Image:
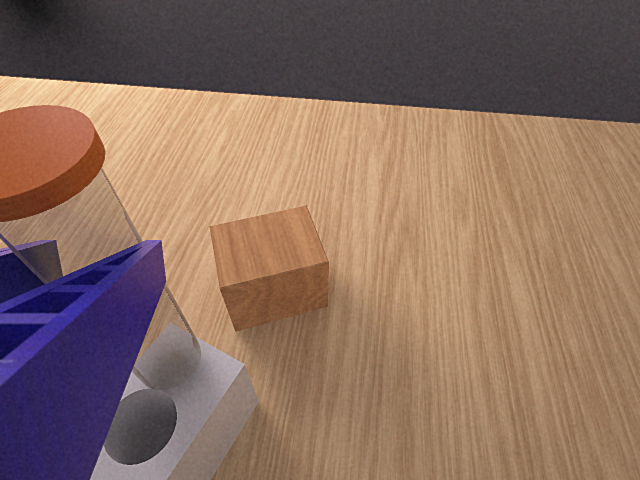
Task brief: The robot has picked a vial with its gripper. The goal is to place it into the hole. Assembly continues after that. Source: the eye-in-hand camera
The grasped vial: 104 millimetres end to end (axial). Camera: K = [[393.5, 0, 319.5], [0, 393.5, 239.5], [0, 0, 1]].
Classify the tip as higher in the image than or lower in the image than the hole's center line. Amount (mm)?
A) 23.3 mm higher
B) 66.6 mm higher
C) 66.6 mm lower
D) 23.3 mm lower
A

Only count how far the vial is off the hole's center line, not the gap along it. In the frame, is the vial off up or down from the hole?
up

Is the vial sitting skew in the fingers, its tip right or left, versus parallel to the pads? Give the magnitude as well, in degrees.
0°

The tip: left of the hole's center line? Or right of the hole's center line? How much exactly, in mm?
right, 6.4 mm
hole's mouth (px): [140, 424]
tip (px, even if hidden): [170, 359]
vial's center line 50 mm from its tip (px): [121, 293]
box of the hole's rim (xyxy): [103, 388, 176, 464]
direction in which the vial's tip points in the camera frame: [0.00, 0.63, 0.77]
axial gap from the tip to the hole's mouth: 3.9 mm
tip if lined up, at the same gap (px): [136, 421]
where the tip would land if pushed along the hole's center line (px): [172, 363]
